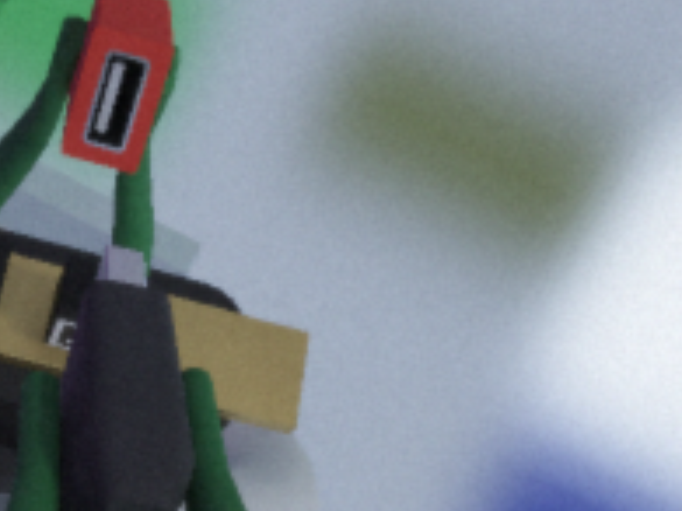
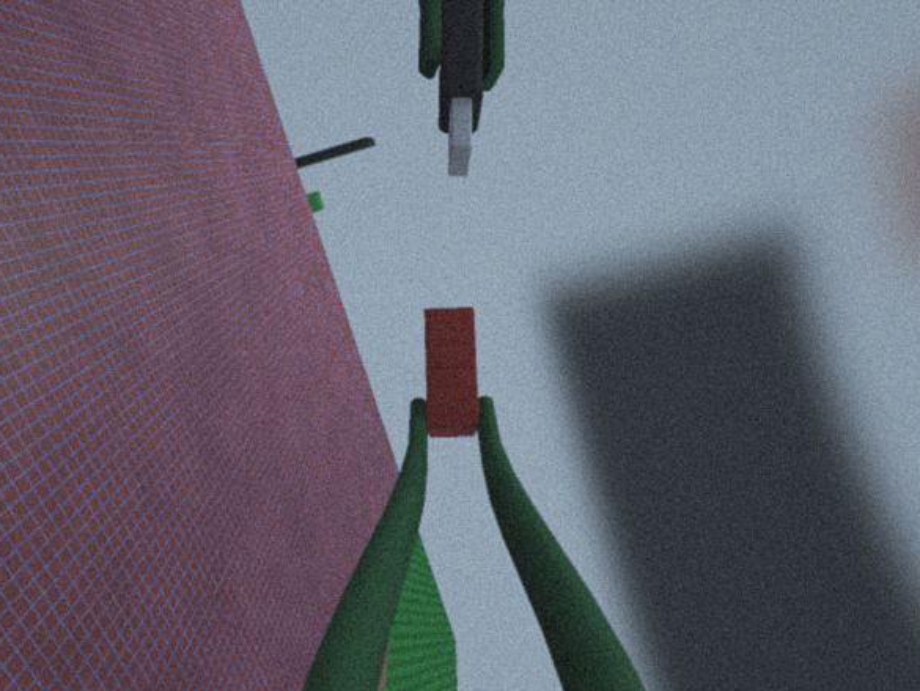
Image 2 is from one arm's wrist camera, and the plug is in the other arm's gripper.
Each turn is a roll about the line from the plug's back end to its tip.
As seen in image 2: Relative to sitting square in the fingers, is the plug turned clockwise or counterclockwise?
Counterclockwise
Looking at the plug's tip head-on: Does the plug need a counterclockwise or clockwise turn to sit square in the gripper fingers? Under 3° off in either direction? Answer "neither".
Clockwise
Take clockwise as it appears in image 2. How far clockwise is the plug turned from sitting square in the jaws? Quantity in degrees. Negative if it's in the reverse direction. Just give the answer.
-14
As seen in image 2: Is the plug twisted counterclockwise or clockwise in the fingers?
Counterclockwise
